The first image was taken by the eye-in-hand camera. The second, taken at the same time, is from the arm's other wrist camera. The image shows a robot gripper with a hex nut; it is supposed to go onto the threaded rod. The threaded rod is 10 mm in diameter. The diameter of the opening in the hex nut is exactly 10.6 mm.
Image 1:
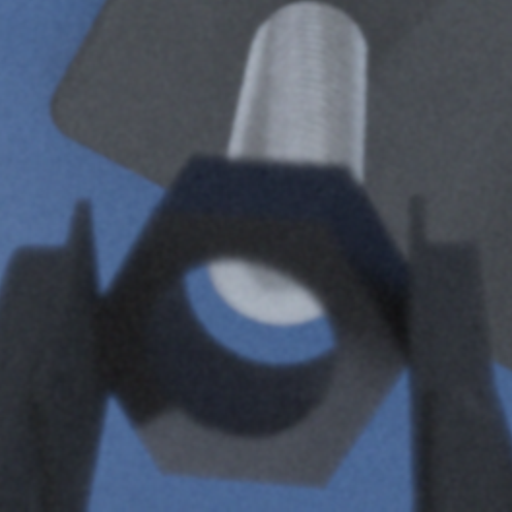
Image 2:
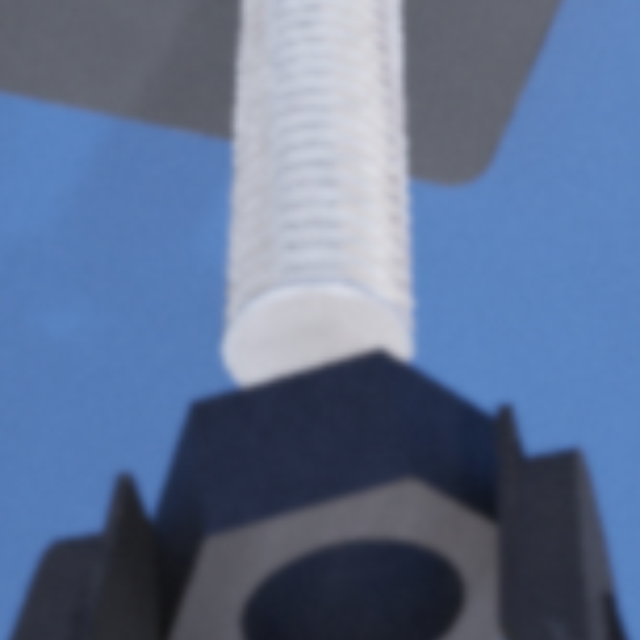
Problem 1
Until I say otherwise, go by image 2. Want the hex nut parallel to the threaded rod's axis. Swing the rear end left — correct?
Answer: yes
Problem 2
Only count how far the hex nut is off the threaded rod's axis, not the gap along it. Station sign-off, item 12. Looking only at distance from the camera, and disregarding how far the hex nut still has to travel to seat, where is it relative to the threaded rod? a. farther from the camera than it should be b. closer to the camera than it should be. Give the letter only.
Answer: a
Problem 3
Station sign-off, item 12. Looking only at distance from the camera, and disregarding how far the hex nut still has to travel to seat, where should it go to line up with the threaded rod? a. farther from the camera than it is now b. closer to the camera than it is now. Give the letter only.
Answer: b
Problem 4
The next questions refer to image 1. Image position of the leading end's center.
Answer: (272, 283)
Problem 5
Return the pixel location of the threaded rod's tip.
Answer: (281, 259)
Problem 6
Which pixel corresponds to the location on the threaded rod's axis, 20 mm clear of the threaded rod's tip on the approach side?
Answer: (256, 436)
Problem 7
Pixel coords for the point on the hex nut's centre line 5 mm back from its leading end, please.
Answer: (254, 322)
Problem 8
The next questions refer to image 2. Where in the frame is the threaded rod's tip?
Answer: (318, 354)
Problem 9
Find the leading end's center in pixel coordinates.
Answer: (328, 473)
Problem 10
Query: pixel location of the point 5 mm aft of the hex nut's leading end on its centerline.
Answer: (343, 552)
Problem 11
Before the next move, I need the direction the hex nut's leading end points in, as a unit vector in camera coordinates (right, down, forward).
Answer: [-0.21, -0.65, 0.73]
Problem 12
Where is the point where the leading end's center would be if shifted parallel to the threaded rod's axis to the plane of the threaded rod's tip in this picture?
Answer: (328, 376)
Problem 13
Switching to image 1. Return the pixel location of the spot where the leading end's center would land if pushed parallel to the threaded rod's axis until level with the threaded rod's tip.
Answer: (279, 234)
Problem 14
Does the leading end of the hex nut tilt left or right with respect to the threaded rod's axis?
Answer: right
